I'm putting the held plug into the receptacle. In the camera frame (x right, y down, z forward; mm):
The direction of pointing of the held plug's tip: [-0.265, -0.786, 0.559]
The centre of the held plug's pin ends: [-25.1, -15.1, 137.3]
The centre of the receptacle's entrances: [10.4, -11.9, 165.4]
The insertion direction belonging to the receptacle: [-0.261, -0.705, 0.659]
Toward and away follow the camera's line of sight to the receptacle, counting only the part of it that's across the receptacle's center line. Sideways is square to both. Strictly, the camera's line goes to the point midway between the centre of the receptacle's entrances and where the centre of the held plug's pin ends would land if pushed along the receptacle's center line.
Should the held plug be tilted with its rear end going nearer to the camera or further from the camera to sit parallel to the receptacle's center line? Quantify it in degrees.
7° nearer
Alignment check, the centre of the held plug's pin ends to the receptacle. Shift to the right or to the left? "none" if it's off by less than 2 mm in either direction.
right
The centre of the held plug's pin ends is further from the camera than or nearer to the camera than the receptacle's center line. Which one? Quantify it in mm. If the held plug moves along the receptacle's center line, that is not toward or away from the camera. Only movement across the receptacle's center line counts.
30.6 mm nearer
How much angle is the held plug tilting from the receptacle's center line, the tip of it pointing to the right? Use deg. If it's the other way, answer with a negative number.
1
